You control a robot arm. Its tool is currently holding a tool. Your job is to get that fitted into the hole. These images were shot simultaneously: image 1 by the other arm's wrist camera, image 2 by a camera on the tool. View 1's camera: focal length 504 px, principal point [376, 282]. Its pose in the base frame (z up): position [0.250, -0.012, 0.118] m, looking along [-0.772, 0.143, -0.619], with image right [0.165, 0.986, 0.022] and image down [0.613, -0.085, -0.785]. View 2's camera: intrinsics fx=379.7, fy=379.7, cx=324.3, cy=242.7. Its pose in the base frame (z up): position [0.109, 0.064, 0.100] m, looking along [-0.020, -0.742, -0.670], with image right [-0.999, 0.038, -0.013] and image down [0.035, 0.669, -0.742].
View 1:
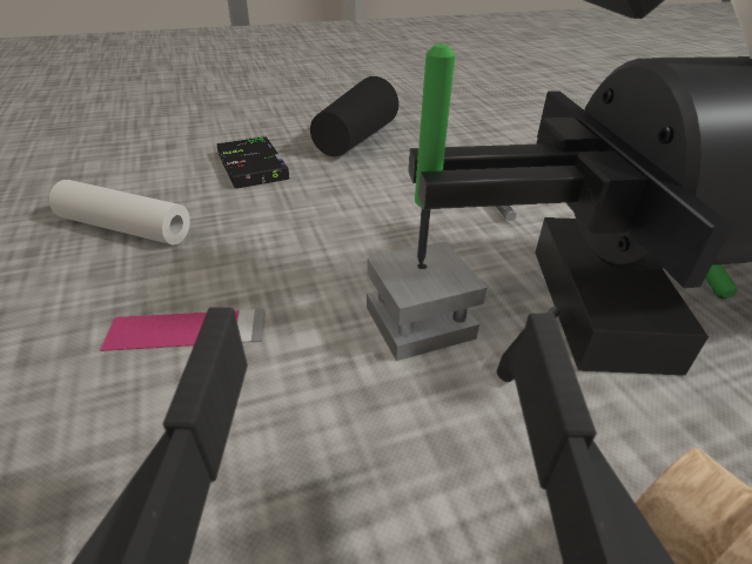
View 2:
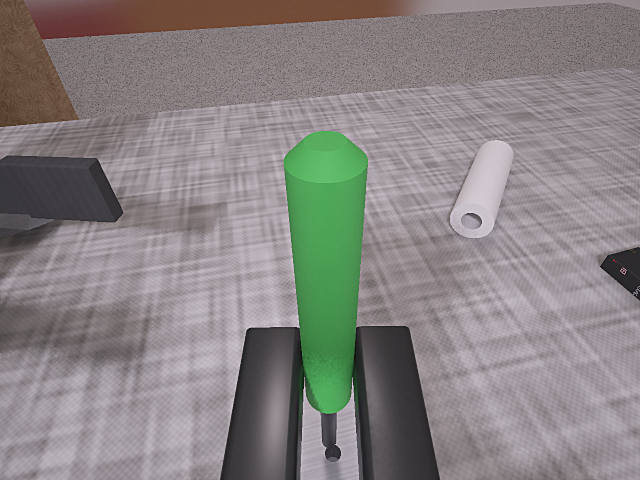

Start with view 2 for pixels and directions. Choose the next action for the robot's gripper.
Shift the tool 0.1 cm right and 0.1 cm to the near side. Then slide it straight in.
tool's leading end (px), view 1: [420, 266]
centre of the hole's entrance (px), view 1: [422, 266]
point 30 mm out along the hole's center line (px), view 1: [429, 193]
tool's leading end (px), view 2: [329, 448]
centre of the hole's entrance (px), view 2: [333, 453]
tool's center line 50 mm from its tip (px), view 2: [327, 309]
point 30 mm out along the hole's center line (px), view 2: [333, 388]
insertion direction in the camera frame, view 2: [0.01, 0.74, 0.67]
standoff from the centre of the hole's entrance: 0.0 cm
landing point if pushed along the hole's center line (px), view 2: [329, 449]
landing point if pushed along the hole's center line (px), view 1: [420, 267]
